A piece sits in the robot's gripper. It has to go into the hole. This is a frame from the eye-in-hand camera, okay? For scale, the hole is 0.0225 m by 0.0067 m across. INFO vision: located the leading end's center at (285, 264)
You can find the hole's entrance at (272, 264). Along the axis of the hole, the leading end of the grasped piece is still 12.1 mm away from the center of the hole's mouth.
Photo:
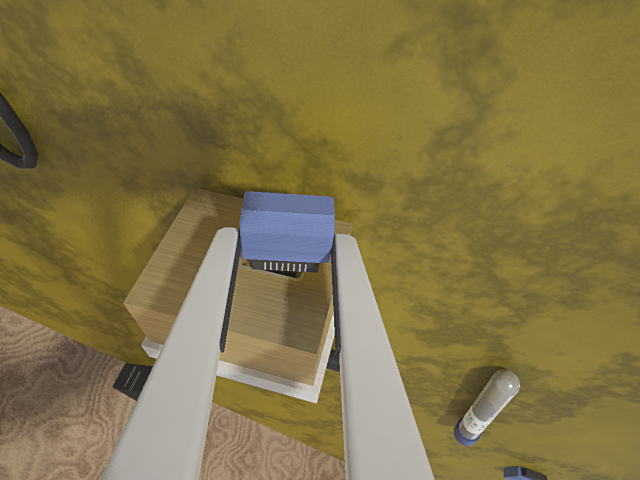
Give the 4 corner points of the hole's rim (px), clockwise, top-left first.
(246, 250), (304, 264), (299, 279), (240, 264)
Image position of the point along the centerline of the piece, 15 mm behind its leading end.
(287, 232)
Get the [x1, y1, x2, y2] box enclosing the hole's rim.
[240, 250, 304, 279]
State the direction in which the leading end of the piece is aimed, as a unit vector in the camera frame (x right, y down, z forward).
[-0.10, 0.71, 0.70]
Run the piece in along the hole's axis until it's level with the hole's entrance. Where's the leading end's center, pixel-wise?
(286, 283)
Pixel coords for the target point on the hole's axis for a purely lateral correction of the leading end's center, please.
(271, 244)
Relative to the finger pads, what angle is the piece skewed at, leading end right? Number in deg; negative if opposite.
0
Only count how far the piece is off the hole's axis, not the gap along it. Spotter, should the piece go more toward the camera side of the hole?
No
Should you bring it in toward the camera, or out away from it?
Out away from it
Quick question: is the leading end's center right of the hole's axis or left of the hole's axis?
Right
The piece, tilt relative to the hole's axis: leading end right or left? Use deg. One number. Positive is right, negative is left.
-4
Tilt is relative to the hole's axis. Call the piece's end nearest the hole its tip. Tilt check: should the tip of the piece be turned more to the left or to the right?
right
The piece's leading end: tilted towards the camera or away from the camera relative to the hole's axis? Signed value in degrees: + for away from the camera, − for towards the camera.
-8
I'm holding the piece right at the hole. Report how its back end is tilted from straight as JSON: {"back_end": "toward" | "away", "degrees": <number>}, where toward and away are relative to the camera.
{"back_end": "away", "degrees": 8}
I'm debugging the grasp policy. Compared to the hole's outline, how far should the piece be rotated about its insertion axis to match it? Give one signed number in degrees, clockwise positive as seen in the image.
15°
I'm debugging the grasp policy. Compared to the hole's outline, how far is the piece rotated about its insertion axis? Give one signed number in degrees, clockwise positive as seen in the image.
-15°
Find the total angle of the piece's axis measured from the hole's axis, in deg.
9
